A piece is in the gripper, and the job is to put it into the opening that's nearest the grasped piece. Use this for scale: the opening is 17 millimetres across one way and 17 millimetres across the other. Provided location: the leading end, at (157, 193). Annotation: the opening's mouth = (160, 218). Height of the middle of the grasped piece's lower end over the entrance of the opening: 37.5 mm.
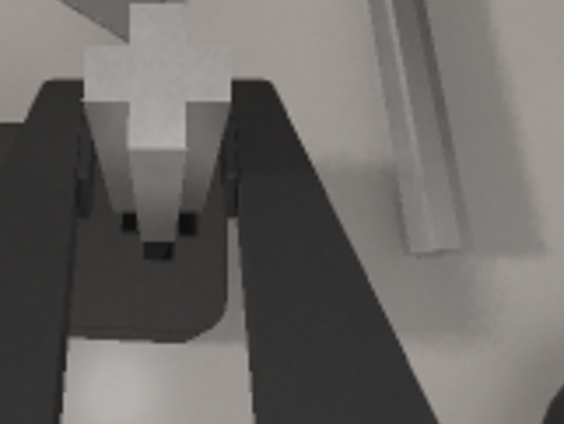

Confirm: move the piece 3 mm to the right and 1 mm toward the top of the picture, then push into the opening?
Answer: No. Tilt the piece's top 4° to the right, pivoting on its leading end. Turn it 3° clockwise, as seen from its top. Then make that move, and push it straight in.

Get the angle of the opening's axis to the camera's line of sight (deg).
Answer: 10°

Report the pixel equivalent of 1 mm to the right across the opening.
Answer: 4.5

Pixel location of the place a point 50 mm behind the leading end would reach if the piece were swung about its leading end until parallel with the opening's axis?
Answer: (181, 129)

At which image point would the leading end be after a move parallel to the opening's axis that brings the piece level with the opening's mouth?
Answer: (146, 224)

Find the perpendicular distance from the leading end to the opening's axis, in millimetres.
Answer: 3 mm
